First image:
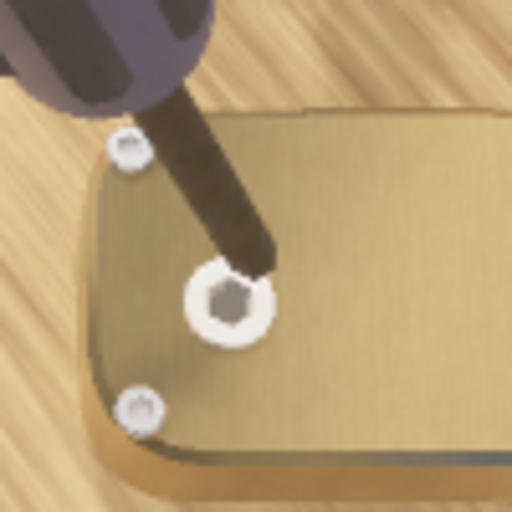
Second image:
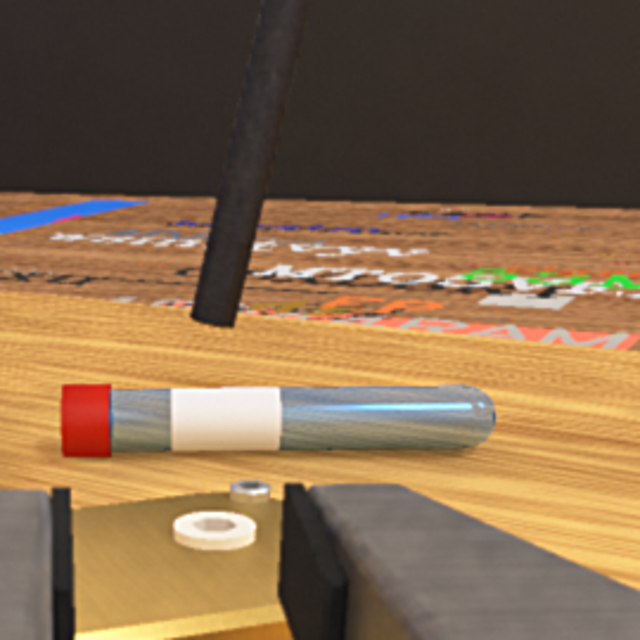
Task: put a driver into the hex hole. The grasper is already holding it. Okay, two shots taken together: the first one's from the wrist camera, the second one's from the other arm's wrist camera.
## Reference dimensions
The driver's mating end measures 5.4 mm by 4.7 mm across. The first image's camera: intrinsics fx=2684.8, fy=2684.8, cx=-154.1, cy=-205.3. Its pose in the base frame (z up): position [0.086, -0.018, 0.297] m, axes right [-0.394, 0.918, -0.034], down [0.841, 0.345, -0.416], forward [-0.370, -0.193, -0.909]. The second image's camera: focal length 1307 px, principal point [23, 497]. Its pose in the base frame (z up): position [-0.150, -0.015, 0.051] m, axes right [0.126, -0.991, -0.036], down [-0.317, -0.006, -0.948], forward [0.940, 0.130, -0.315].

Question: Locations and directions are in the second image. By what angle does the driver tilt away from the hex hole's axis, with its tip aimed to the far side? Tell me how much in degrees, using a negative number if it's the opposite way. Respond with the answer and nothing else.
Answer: -7
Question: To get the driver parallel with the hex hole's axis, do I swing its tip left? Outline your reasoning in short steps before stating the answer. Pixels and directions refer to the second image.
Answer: Tip at [211, 324]
30 mm back along its center line: [272, 65]
If it were straight, that would be at [213, 58]
The difference has a component of 58.9 px right
At about 9.0 px/mm, that's 58.9 / 9.0 = 6.5 mm
Its top leans asin(6.5 / 30) = 13° that way, so its tip points left
Final answer: No
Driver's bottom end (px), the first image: [253, 257]
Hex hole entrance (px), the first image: [229, 301]
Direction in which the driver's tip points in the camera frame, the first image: [0.28, 0.39, 0.88]
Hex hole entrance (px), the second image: [214, 525]
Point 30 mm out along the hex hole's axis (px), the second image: [217, 283]
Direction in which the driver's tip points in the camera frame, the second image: [-0.20, 0.95, 0.23]
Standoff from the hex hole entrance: 24.8 mm
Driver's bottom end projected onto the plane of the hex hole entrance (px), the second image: [209, 521]
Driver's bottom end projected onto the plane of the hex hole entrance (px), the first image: [231, 314]
